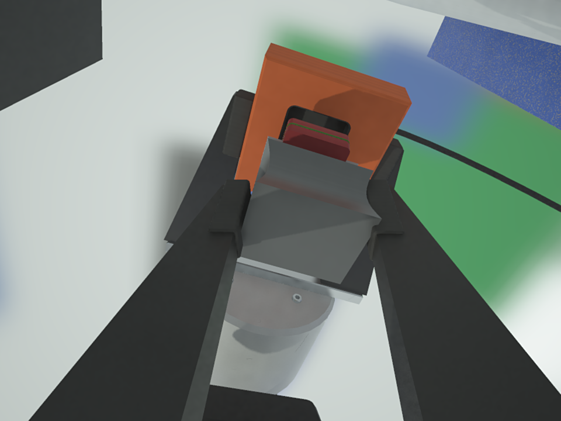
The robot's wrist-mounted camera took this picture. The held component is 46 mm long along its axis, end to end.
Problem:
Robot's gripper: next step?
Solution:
It's lined up and straight, so guide it straight in.
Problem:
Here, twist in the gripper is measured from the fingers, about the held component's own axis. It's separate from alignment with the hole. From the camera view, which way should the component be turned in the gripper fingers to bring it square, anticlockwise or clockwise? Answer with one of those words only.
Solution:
anticlockwise
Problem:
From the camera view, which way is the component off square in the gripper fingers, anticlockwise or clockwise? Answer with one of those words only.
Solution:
clockwise
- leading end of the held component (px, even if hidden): [310, 151]
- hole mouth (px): [310, 142]
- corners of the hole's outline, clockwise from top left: [290, 105], [350, 124], [328, 174], [273, 158]
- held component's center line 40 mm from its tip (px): [303, 224]
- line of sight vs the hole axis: 28°
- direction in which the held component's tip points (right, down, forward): [0.11, -0.63, 0.77]
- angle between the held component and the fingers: 4°
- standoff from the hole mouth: 7.1 mm
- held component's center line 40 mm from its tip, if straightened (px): [303, 223]
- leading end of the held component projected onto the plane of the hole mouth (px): [310, 142]
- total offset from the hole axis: 0.2 mm
